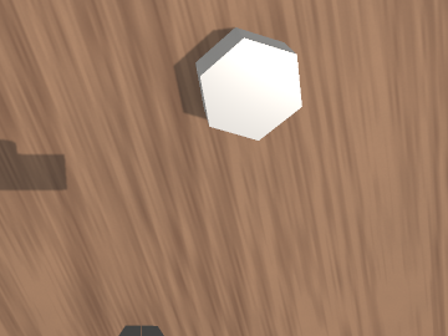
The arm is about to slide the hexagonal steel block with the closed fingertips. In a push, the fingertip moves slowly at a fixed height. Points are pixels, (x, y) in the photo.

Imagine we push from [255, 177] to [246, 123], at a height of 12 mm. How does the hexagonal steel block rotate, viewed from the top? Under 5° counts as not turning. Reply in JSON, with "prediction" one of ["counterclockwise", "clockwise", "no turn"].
{"prediction": "no turn"}
